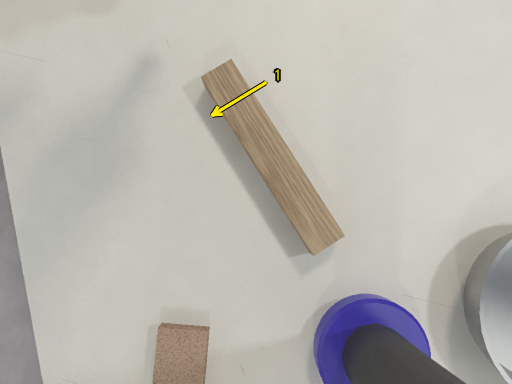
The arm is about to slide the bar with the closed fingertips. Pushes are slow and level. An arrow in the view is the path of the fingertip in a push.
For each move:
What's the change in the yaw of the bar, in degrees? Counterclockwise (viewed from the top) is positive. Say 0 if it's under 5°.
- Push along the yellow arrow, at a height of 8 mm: 26
